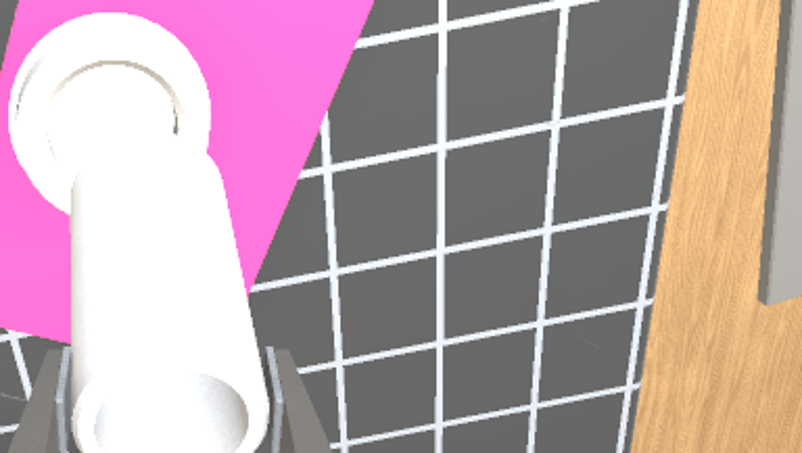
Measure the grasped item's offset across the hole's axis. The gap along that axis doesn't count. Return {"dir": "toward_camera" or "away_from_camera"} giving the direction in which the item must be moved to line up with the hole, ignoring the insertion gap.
{"dir": "away_from_camera"}
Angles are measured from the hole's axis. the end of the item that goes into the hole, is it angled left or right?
right
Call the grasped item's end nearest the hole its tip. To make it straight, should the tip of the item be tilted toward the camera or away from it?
The tip should be tilted 9° away from the camera.
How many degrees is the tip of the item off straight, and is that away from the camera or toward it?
9°, toward the camera
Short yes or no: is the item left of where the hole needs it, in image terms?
No
